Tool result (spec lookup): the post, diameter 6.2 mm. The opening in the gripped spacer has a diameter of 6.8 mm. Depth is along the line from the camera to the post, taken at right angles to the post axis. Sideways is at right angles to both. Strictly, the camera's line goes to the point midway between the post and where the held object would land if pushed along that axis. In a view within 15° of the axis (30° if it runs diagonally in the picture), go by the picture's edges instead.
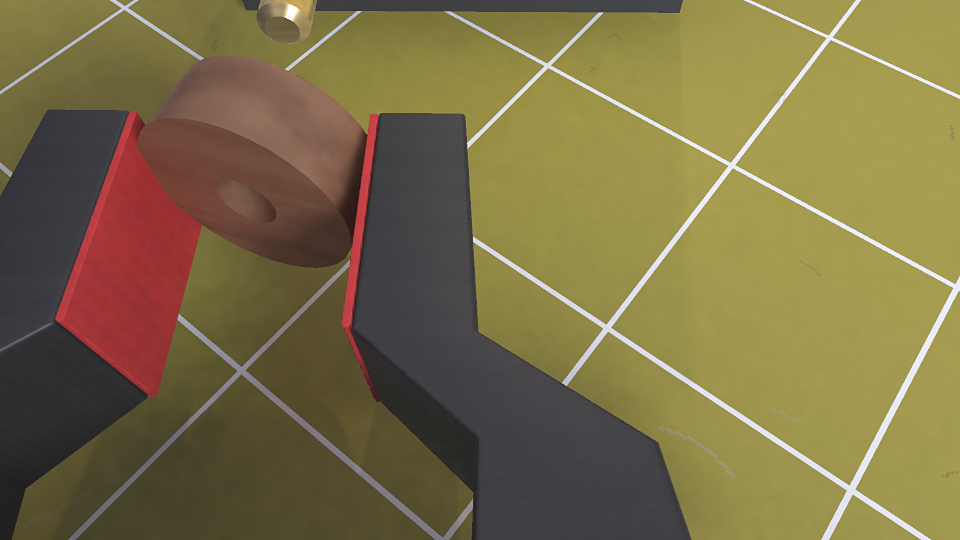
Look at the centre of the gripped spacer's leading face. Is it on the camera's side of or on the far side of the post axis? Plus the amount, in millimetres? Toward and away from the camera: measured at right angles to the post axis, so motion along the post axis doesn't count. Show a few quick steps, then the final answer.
Leading end at (285, 139), post at (282, 30)
Gap along the axis ≈ 14.7 mm
Pushed straight on, it lands at (305, 42)
Its miss has a component of 5.0 px away from the camera
Scale that way ≈ 6.2 px/mm
Offset = 5.0 / 6.2 = 0.8 mm
=> Far side, 0.8 mm

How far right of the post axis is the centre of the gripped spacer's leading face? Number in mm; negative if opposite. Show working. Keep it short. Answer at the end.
Leading end at (285, 139), post at (282, 30)
Gap along the axis ≈ 14.7 mm
Pushed straight on, it lands at (305, 42)
Its miss has a component of 25.6 px right
Scale that way ≈ 8.96 px/mm
Offset = 25.6 / 8.96 = 2.9 mm
=> 2.9

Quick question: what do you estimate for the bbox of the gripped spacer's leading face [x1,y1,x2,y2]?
[184, 53, 384, 208]

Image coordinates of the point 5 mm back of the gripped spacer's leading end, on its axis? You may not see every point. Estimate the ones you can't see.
(263, 173)

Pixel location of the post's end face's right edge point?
(299, 35)

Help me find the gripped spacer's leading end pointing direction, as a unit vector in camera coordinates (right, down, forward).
[0.33, -0.81, 0.49]

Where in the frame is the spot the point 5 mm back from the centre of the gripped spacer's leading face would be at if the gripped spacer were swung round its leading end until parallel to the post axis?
(277, 176)

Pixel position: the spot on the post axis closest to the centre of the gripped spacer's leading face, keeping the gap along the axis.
(259, 127)

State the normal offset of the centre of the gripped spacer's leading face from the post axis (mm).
3.0 mm
